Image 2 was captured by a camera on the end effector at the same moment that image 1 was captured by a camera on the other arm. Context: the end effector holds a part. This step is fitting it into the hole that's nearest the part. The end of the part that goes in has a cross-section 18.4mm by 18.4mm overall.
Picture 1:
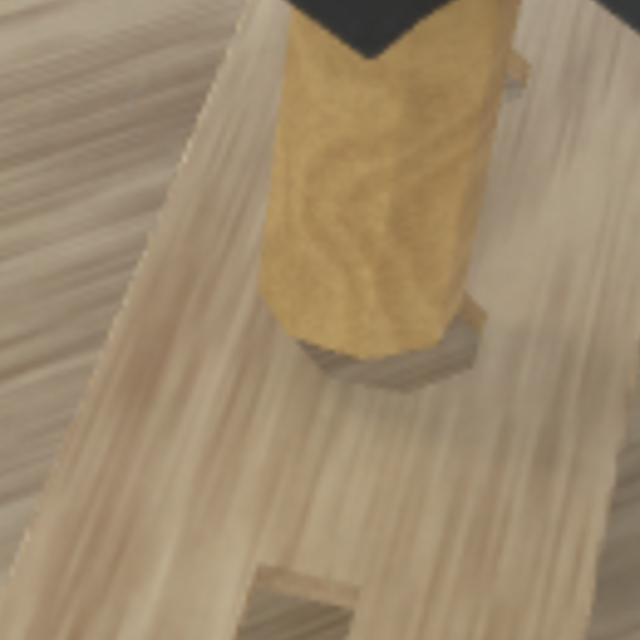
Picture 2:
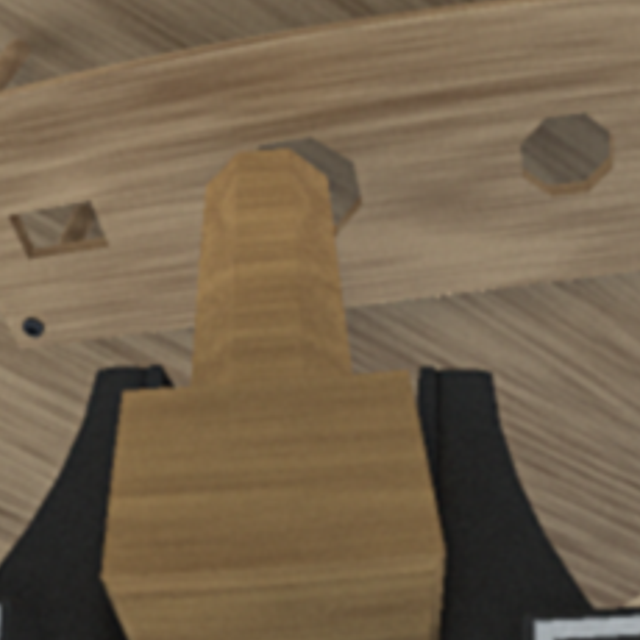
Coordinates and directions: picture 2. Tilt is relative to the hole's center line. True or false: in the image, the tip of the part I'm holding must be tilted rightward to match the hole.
True
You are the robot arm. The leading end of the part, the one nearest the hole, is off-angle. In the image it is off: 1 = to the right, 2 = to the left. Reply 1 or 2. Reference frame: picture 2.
2
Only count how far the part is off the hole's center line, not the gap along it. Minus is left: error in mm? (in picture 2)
-4 mm
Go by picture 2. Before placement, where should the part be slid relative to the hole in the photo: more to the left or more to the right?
It should be slid more to the right.
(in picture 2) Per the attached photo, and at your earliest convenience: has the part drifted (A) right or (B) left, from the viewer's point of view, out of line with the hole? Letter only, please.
B
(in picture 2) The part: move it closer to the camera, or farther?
Farther
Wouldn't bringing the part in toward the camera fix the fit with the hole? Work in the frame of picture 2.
No
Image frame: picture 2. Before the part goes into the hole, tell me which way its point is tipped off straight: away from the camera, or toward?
Away
